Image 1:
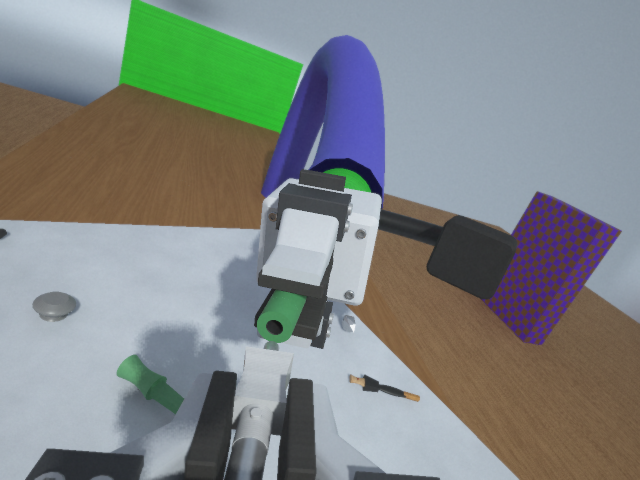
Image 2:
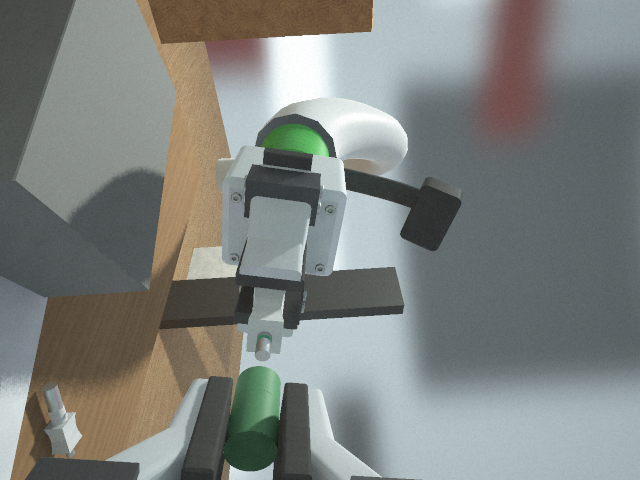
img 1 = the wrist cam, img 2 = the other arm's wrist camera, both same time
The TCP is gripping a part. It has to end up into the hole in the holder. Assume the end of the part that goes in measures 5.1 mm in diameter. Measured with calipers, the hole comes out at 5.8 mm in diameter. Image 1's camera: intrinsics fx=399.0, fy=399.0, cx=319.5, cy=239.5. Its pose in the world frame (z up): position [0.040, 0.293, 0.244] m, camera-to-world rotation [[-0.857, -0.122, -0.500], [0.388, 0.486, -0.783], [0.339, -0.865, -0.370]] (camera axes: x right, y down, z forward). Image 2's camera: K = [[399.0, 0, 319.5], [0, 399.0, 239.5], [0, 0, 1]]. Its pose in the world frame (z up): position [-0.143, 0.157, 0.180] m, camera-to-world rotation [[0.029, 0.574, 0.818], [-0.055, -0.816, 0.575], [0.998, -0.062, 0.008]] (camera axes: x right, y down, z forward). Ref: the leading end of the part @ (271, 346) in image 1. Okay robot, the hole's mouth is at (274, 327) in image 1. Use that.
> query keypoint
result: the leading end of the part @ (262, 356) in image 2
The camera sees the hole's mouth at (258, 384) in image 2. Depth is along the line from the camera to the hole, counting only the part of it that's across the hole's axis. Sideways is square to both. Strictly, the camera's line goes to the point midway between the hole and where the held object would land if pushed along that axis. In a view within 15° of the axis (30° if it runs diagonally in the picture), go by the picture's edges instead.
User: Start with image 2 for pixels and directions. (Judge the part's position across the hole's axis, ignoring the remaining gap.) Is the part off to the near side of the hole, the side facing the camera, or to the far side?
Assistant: near
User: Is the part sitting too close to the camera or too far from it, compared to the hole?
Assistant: Too close
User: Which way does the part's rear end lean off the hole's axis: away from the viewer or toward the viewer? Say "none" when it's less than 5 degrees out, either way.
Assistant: Toward
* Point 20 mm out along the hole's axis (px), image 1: (256, 363)
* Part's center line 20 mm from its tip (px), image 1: (262, 392)
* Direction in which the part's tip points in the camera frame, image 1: [0.02, -0.39, 0.92]
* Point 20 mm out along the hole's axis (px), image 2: (263, 344)
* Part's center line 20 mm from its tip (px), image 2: (267, 315)
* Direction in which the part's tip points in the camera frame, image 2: [0.04, 0.49, -0.87]
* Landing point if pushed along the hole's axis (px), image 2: (259, 378)
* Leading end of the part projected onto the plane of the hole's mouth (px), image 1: (280, 328)
